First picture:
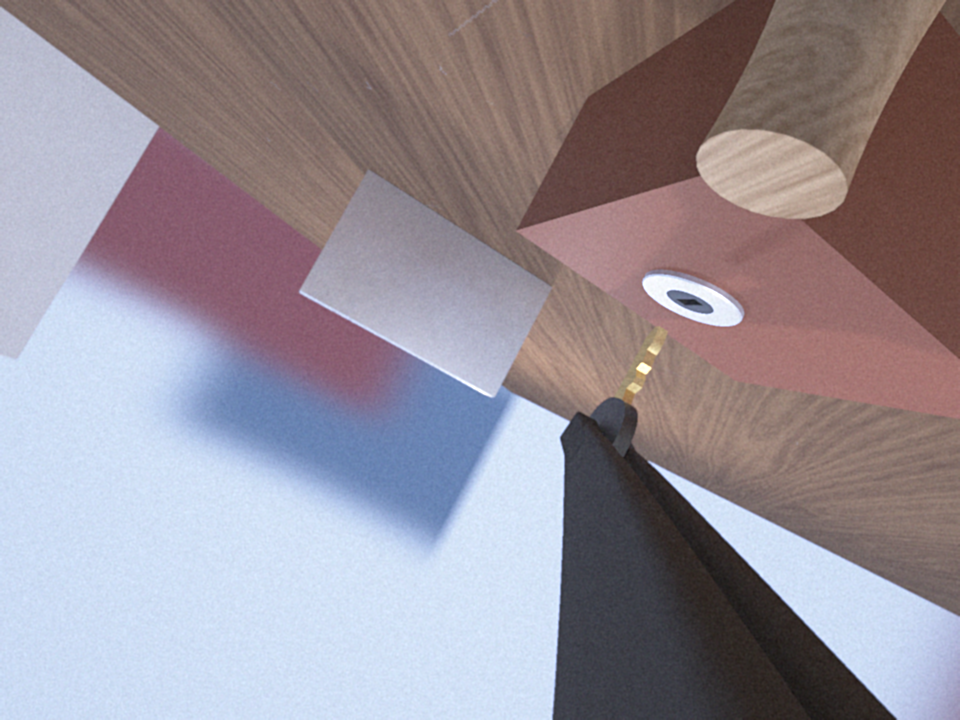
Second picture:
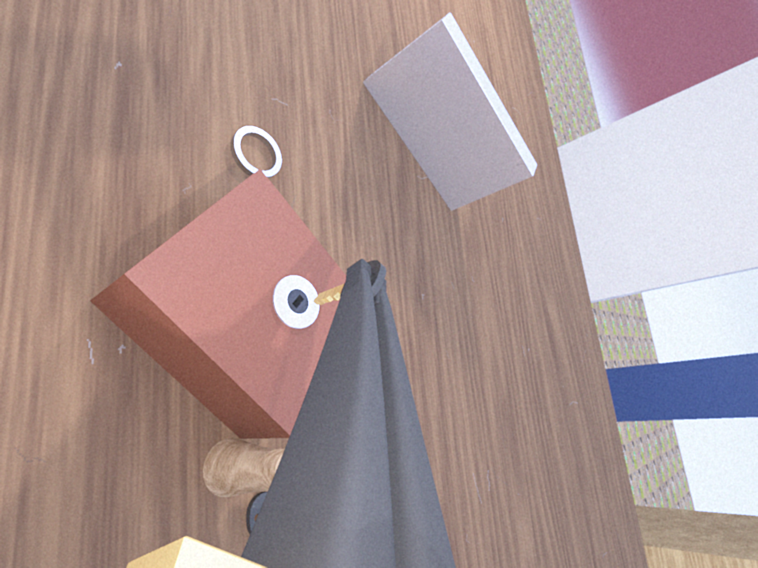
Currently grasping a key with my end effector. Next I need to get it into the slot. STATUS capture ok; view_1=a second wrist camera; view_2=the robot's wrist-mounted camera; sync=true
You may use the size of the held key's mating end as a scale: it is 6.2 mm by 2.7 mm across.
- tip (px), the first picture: (662, 328)
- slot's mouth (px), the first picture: (689, 302)
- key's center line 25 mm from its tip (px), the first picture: (613, 418)
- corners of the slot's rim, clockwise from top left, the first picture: (675, 298), (694, 298), (704, 305), (684, 305)
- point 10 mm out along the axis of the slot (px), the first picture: (671, 337)
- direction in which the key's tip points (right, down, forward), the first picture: [0.48, -0.88, 0.04]
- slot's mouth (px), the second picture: (298, 301)
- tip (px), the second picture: (315, 301)
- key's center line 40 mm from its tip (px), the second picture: (378, 277)
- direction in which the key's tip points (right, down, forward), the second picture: [-0.72, 0.27, 0.64]
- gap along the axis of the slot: 9.5 mm
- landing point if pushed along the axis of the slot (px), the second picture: (303, 306)
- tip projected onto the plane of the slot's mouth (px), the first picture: (679, 295)
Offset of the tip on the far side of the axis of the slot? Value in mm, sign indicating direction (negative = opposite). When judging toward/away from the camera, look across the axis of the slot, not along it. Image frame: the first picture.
-1.7
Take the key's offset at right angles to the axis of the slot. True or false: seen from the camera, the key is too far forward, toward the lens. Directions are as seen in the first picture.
True
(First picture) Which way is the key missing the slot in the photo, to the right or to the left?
It's missing it to the left.
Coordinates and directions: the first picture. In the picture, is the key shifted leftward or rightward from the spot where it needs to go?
It's shifted leftward.
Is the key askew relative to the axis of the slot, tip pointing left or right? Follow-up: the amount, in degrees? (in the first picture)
right, 1°
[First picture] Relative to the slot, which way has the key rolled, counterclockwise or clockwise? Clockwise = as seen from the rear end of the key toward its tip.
counterclockwise
